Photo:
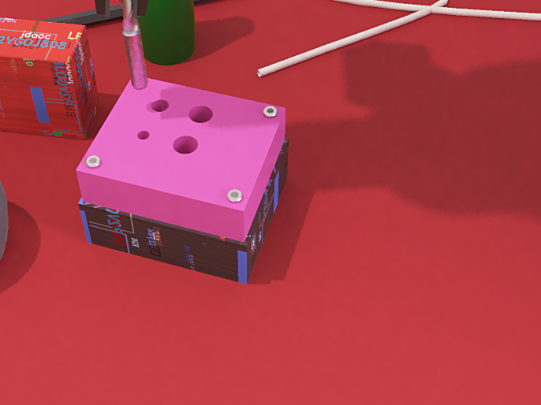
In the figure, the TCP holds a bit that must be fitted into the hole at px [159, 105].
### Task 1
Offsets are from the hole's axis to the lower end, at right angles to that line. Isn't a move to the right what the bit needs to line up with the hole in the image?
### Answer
Yes

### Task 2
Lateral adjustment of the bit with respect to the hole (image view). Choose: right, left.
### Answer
Right

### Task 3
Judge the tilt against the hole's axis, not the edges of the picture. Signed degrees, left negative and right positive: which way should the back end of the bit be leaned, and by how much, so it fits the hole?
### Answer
+2°

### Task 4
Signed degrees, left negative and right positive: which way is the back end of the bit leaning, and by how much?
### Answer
-2°

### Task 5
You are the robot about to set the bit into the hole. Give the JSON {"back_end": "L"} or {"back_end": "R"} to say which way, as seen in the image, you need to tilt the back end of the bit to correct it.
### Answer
{"back_end": "R"}
